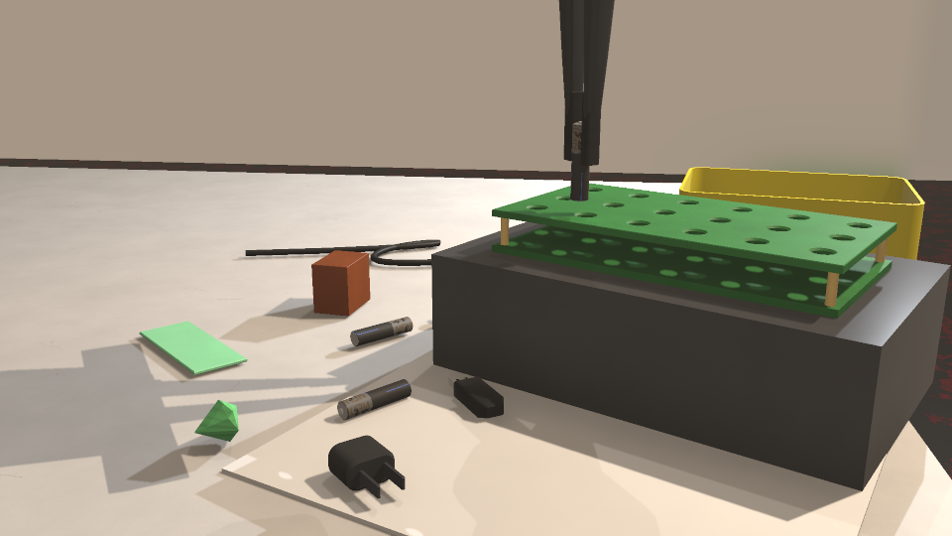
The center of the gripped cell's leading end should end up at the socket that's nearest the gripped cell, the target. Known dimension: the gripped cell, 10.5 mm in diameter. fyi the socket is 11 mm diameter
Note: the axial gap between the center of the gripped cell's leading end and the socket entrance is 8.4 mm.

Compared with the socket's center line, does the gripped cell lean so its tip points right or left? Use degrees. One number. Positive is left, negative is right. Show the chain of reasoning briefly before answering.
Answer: Tip at (579, 199)
20 mm back along its center line: (580, 165)
If it were straight, that would be at (580, 165)
The difference has a component of 0.1 px right
At about 1.75 px/mm, that's 0.1 / 1.75 = 0.1 mm
Its top leans asin(0.1 / 20) = 0° that way
Answer: 0

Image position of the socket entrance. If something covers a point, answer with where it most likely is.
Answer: (585, 214)

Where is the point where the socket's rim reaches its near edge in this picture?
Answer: (585, 217)

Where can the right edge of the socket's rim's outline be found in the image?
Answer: (595, 215)

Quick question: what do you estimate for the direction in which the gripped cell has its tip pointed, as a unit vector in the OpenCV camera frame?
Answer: [0.00, 0.96, 0.29]

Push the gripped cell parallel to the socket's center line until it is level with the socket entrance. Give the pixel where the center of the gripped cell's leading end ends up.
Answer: (578, 213)
